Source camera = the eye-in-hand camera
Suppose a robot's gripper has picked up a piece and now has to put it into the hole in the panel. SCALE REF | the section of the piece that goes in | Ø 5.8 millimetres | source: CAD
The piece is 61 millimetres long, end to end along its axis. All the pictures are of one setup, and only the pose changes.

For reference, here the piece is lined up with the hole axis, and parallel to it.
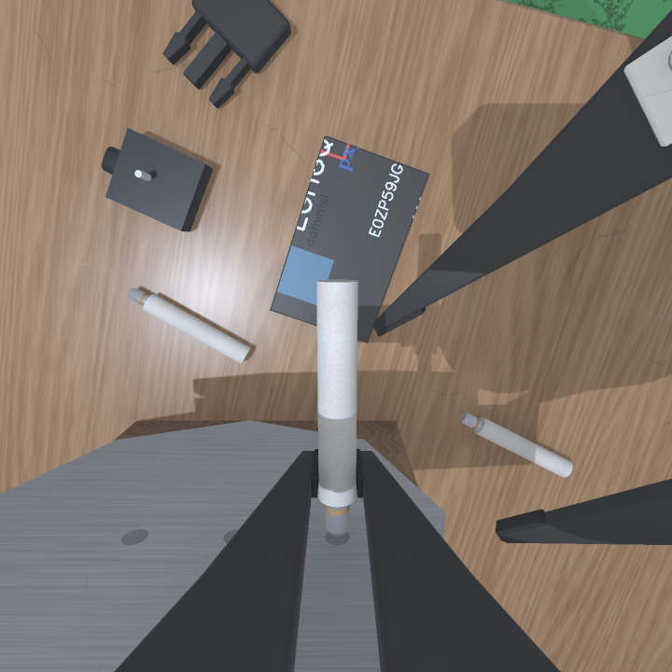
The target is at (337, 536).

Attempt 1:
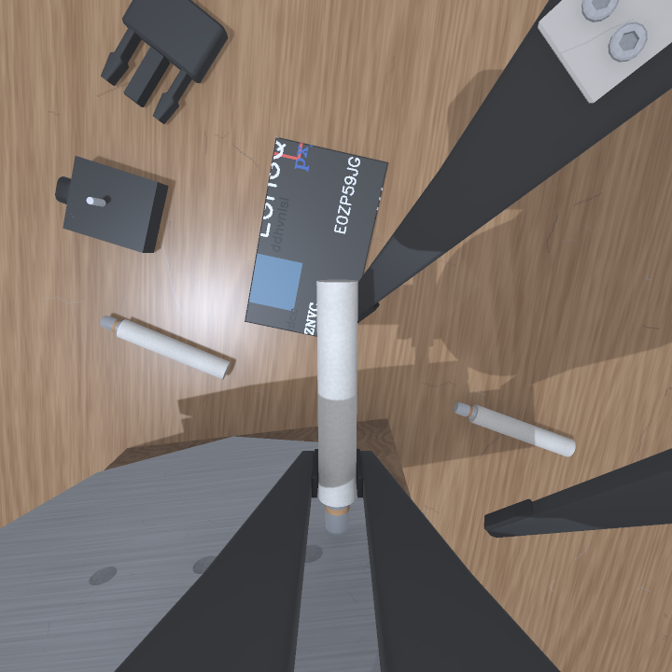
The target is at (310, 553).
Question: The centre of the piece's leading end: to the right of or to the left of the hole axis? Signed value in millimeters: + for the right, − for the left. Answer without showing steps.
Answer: 7.3
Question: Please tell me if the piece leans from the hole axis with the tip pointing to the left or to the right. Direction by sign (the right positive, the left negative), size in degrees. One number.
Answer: -7
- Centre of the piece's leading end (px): (337, 530)
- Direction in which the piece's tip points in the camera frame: [0.00, 0.98, 0.21]

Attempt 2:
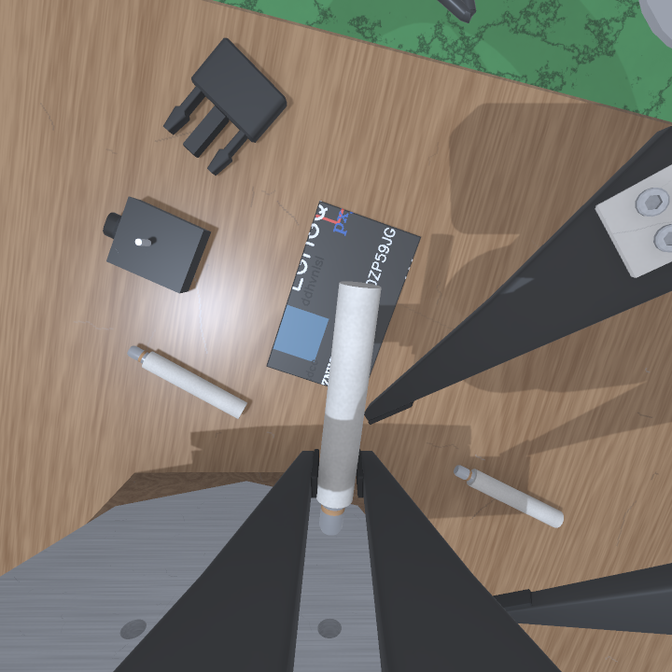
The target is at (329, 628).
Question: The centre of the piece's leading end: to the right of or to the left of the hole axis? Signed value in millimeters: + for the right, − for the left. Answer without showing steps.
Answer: 0.3
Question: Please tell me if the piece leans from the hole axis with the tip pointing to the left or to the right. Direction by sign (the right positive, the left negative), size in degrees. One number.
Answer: -6
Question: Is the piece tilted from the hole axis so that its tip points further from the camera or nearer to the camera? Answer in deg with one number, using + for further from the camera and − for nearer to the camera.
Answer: 4
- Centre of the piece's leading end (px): (330, 529)
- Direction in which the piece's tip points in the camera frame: [-0.11, 0.96, 0.26]

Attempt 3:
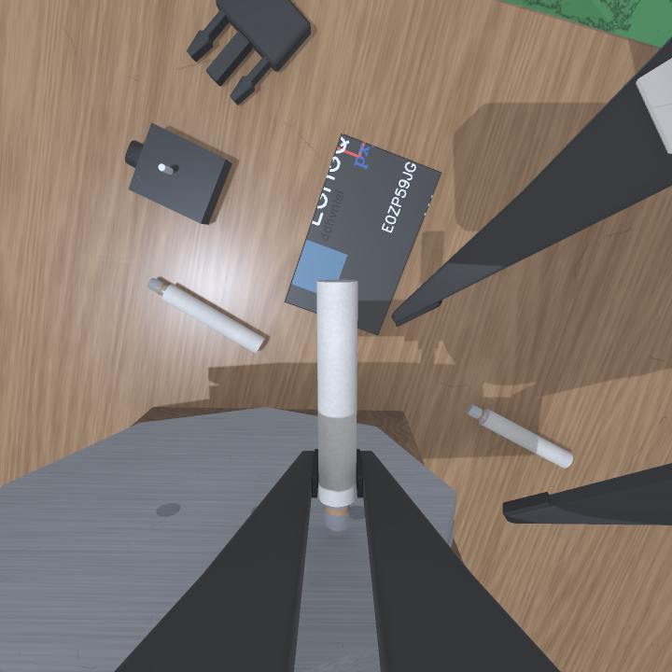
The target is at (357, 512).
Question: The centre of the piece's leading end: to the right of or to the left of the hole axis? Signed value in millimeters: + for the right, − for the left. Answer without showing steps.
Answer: -5.0
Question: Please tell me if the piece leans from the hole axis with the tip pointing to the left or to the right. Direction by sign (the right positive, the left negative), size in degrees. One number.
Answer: 1
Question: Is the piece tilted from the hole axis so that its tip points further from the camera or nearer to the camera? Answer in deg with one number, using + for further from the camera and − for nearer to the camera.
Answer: -1
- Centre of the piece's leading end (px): (337, 530)
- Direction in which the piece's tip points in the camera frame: [0.00, 0.98, 0.21]

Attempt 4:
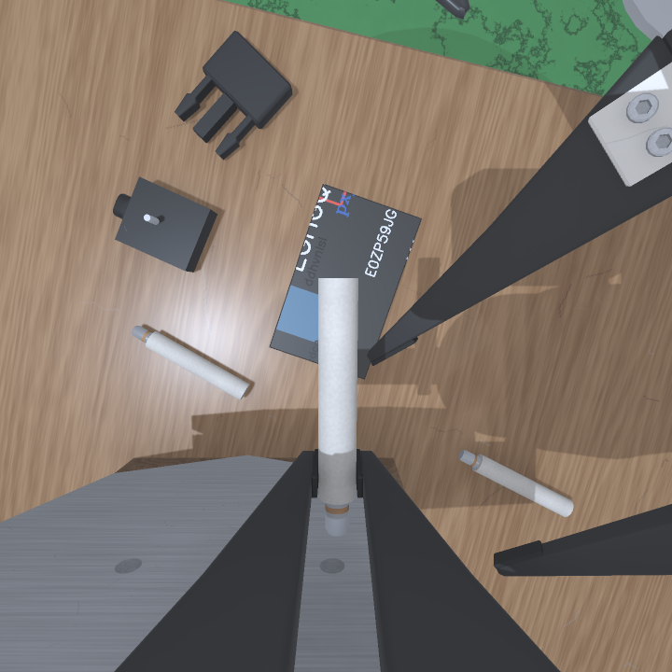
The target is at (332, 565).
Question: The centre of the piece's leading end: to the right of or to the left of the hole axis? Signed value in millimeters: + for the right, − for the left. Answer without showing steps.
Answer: 1.2
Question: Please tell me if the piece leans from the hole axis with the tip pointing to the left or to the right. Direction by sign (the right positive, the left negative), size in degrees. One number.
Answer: 0
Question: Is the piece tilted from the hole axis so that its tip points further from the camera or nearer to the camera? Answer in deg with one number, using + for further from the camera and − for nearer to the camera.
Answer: 2
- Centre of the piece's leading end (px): (337, 531)
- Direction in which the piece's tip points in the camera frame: [0.00, 0.99, 0.14]

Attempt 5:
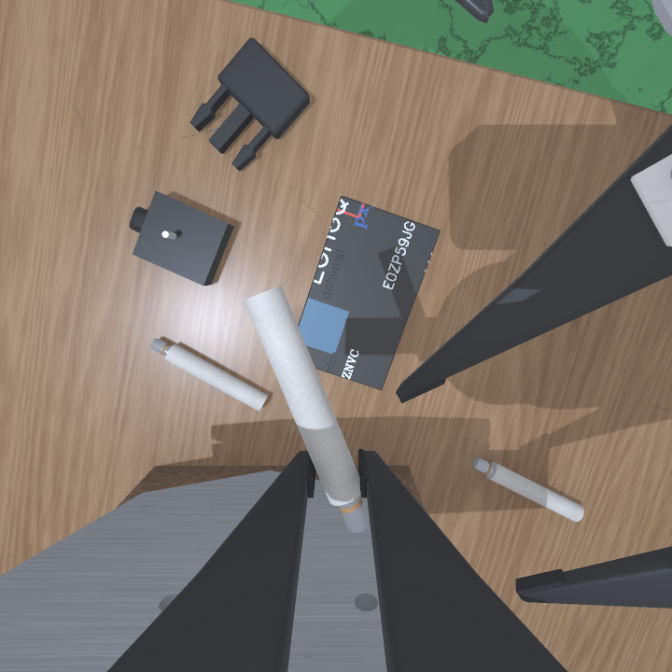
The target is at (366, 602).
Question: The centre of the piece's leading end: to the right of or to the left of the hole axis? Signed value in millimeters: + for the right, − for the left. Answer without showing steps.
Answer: -1.7
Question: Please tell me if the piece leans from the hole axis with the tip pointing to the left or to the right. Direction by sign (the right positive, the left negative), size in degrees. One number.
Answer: 21
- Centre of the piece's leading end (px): (360, 526)
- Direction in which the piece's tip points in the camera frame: [0.37, 0.92, 0.15]

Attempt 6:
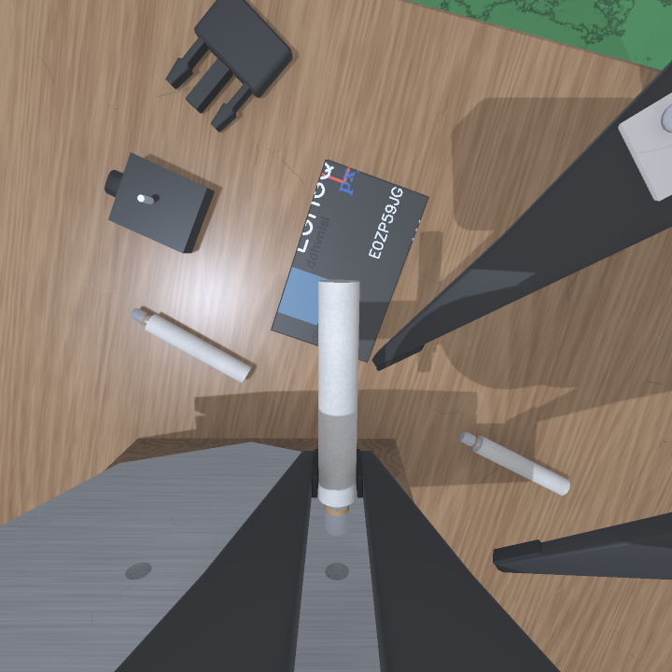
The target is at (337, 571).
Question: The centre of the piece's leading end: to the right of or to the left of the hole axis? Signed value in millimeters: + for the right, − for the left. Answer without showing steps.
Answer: -0.1
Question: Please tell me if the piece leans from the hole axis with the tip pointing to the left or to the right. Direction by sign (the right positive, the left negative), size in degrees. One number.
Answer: 0
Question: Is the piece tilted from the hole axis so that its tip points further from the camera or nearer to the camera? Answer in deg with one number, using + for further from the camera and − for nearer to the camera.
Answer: 0
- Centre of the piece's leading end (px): (336, 530)
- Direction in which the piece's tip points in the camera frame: [-0.01, 0.98, 0.21]

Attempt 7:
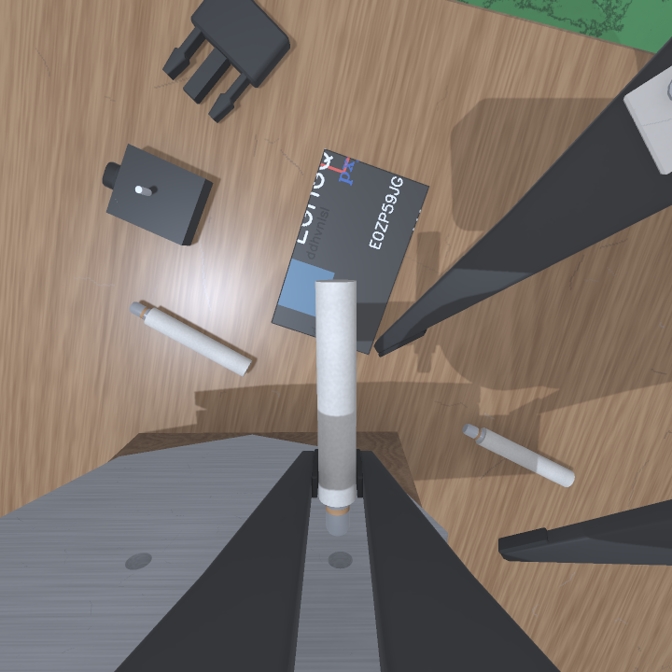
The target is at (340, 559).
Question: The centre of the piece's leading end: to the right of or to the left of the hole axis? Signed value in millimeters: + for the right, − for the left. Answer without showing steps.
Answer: -0.6
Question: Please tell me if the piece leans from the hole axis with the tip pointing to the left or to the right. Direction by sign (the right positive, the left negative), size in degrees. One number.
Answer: 0
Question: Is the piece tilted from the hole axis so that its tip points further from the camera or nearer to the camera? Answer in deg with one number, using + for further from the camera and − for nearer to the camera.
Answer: 0
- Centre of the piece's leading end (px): (337, 530)
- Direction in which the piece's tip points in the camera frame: [0.01, 0.98, 0.21]
